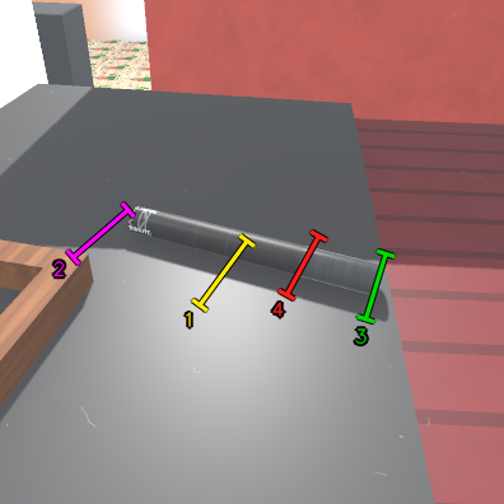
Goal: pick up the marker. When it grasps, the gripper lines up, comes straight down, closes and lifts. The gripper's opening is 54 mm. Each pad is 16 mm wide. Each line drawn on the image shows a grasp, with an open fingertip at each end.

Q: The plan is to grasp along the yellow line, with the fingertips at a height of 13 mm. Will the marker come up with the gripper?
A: No
